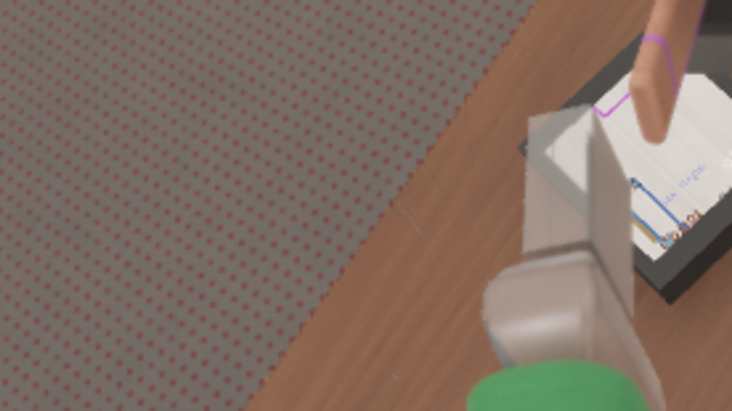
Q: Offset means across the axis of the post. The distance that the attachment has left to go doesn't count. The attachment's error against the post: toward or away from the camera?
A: Toward
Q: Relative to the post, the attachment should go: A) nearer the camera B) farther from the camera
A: B
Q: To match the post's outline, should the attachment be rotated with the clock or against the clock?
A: with
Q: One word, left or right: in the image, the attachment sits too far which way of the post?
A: left
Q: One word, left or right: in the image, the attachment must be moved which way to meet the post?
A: right
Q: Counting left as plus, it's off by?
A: 6.2 mm
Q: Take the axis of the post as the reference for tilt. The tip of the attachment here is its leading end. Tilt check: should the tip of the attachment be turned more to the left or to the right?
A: right
